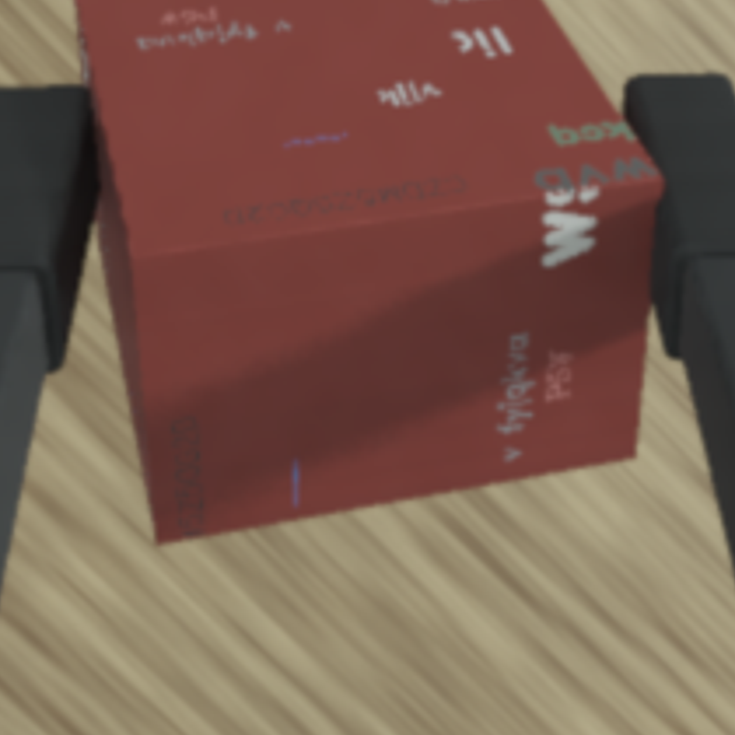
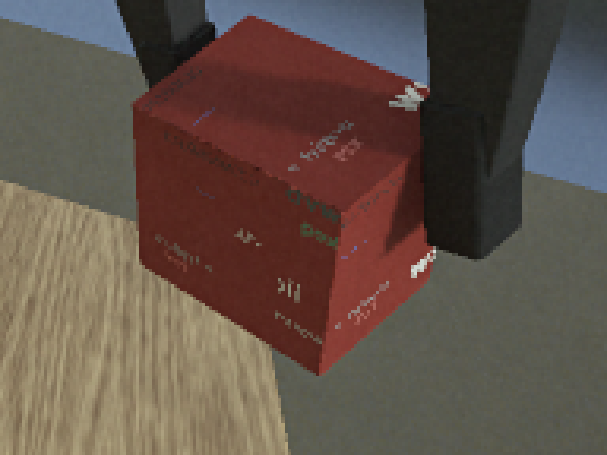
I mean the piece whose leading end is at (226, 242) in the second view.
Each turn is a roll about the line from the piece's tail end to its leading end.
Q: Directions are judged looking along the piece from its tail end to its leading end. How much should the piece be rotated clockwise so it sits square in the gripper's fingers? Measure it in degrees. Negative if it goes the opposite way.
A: 13
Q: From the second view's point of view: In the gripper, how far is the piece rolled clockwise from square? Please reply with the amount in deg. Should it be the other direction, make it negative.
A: 13
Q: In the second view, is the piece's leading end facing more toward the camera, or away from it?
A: toward
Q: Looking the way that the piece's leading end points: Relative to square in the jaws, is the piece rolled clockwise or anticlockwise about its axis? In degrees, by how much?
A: anticlockwise, 13°
